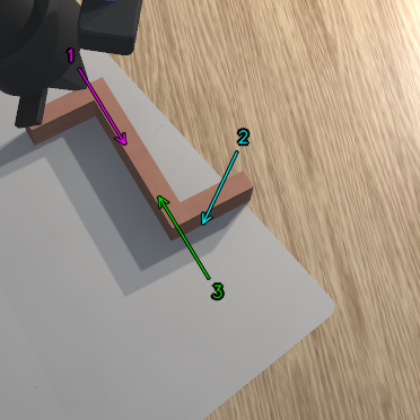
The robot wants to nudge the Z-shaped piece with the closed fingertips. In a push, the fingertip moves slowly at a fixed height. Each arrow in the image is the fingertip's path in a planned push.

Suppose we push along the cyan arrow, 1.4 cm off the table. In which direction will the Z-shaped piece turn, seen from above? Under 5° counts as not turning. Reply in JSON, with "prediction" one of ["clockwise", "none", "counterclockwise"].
{"prediction": "clockwise"}
